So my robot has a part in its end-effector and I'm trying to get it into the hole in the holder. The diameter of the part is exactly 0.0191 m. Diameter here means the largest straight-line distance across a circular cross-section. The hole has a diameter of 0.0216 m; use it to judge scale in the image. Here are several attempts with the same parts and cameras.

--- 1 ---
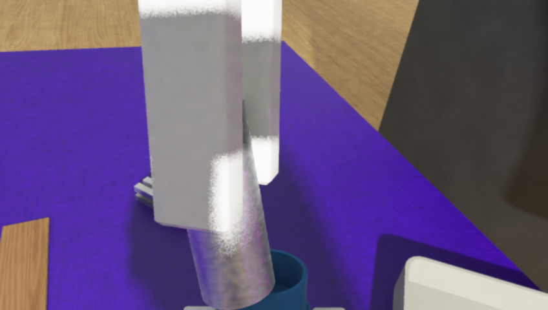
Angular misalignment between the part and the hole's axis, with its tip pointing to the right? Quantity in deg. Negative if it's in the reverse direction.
9
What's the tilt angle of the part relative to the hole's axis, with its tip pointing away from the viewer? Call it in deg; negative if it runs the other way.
-2
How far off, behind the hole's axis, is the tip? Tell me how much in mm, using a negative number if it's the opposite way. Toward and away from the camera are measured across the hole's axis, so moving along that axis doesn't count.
-9.9
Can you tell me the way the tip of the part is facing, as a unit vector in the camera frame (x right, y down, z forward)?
[0.15, 0.96, 0.24]
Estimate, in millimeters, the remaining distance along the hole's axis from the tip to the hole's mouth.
1.8 mm

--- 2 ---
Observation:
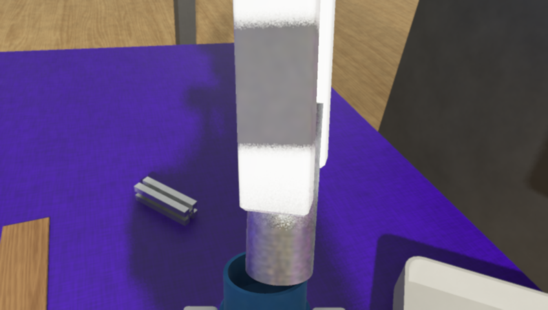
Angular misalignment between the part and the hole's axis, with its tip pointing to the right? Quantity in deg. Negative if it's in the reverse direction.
-2
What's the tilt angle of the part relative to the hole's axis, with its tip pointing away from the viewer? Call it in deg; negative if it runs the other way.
-6
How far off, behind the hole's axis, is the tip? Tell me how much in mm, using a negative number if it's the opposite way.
-0.8
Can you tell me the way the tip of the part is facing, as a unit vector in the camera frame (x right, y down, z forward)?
[-0.04, 0.98, 0.17]
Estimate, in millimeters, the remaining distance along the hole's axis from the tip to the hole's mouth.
1.2 mm

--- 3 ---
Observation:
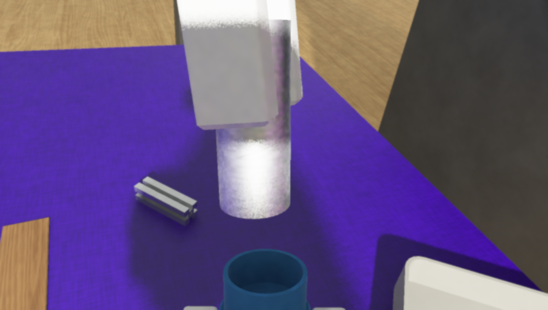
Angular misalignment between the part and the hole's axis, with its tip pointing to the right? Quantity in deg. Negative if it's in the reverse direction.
1
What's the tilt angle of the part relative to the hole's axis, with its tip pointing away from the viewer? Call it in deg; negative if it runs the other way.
1
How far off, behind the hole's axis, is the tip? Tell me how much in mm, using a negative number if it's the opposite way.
0.8
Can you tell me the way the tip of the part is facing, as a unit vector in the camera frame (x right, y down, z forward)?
[0.01, 0.95, 0.30]
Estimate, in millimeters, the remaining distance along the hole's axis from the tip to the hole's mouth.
20.5 mm

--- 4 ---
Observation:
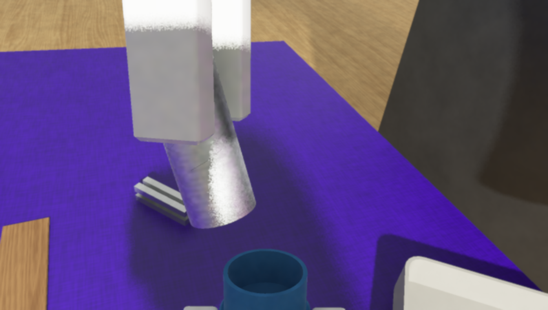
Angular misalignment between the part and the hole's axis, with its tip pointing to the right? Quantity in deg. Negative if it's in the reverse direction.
15
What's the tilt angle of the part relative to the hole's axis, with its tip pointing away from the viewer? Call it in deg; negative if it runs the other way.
-3
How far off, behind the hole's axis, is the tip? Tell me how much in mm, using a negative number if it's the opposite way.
4.2
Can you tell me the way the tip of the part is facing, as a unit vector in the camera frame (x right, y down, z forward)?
[0.25, 0.94, 0.24]
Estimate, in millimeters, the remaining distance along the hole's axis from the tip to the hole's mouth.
16.5 mm

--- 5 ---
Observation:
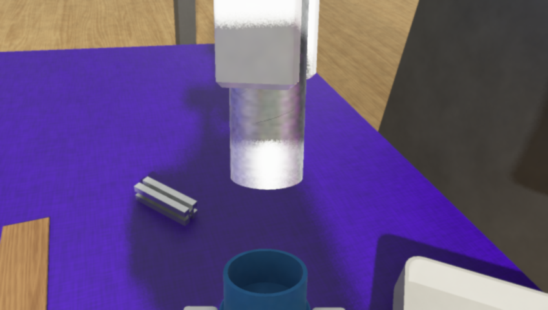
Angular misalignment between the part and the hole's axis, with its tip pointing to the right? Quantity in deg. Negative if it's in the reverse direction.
0
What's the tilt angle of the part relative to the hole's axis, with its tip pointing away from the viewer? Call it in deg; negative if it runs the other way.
0
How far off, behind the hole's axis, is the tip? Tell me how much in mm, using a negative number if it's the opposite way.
0.0
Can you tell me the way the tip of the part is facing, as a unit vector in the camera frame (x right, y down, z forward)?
[-0.02, 0.96, 0.27]
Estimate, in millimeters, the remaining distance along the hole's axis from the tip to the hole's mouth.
28.5 mm
